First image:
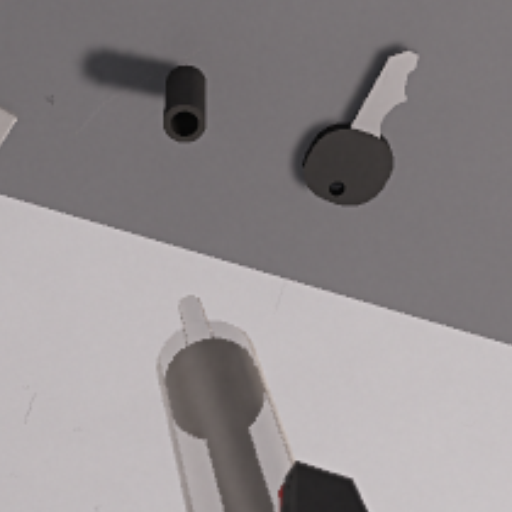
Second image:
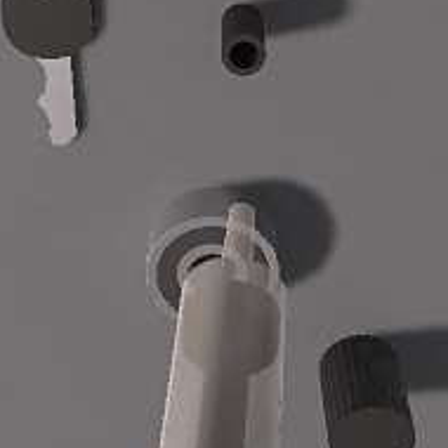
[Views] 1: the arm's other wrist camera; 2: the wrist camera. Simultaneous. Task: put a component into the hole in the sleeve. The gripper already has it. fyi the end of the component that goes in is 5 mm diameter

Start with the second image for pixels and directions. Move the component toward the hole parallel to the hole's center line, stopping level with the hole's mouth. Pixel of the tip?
[235, 61]
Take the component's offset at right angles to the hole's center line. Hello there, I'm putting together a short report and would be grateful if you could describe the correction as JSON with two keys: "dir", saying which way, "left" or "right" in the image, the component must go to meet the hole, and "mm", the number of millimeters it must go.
{"dir": "right", "mm": 1.9}
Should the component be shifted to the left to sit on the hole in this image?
No
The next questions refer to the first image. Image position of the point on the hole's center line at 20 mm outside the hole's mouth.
[182, 171]
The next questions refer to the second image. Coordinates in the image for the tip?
[242, 212]
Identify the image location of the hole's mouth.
[243, 55]
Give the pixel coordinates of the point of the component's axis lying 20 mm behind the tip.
[234, 298]
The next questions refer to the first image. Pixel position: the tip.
[190, 305]
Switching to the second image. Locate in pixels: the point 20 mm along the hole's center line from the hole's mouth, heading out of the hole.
[246, 93]
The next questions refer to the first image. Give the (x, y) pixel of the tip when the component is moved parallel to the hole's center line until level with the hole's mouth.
[194, 122]
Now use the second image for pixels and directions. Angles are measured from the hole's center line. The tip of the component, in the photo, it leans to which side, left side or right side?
right
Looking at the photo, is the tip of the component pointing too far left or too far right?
It's pointing too far right.
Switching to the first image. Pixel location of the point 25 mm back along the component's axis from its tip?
[212, 384]
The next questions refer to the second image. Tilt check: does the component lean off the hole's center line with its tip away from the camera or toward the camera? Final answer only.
Toward
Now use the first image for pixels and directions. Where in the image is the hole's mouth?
[184, 123]
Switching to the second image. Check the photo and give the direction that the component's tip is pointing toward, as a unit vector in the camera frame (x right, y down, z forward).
[0.11, -0.69, 0.71]
